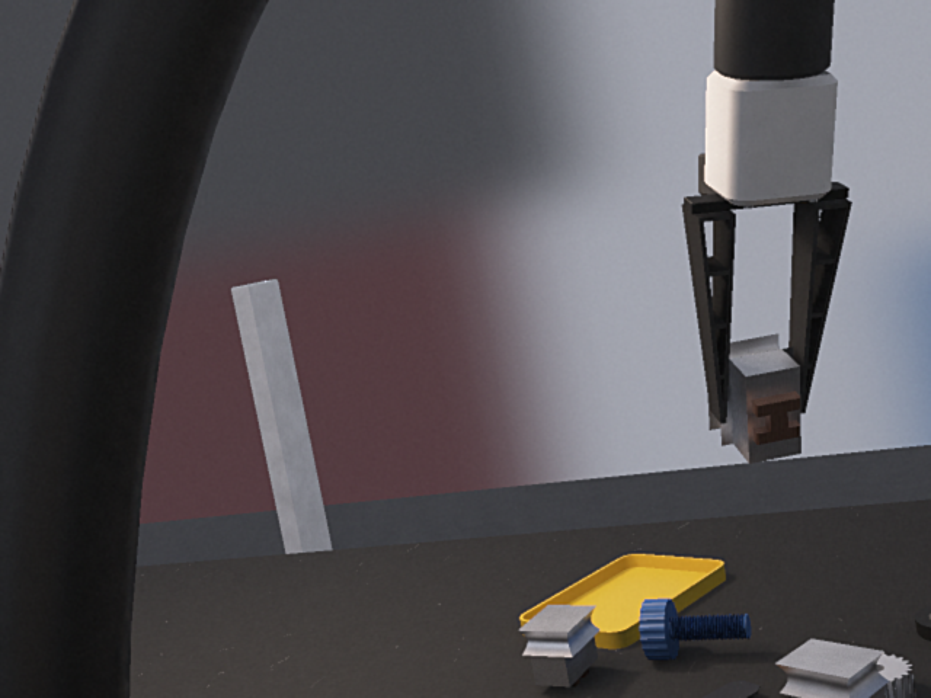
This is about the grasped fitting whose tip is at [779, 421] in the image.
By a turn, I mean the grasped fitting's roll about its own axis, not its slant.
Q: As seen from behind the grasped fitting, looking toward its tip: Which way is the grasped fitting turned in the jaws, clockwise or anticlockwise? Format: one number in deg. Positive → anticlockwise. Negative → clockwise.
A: -4.1

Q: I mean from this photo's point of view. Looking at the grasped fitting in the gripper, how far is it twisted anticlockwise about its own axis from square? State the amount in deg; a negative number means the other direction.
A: +4.1
